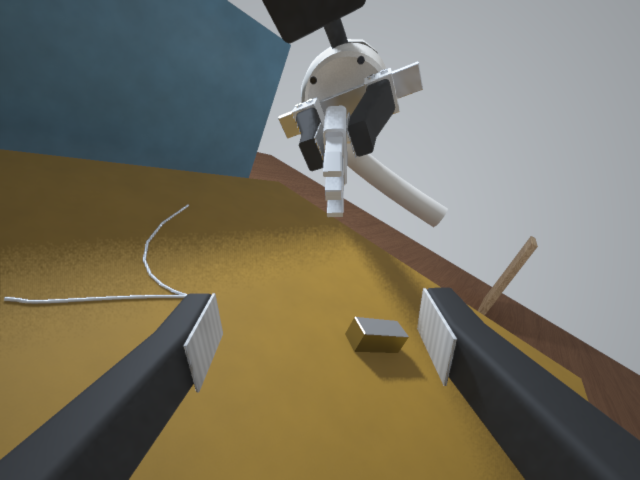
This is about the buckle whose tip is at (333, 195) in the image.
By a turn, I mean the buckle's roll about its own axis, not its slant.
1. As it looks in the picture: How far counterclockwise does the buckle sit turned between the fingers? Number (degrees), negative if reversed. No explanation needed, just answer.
-18
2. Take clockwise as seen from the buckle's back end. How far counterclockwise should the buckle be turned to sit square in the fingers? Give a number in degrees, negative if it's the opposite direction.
-18
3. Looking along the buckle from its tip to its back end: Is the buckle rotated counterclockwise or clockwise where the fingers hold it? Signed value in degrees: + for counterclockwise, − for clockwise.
-18
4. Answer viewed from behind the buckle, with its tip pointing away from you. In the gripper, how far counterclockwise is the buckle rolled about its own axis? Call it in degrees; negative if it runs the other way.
18
